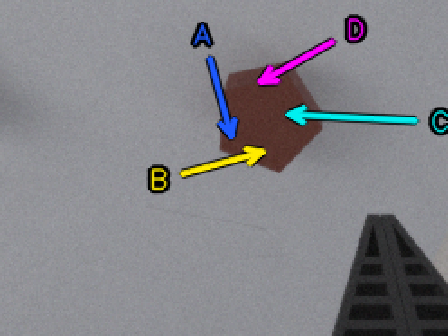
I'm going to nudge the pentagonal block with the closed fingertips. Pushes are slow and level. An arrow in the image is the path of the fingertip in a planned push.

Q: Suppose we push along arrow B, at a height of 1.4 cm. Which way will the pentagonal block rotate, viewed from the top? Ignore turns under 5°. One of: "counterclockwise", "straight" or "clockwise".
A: counterclockwise

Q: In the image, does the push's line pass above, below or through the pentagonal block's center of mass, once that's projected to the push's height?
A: Below it

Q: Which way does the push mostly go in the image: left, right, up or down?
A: right

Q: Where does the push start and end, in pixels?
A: From [183, 173] to [261, 152]
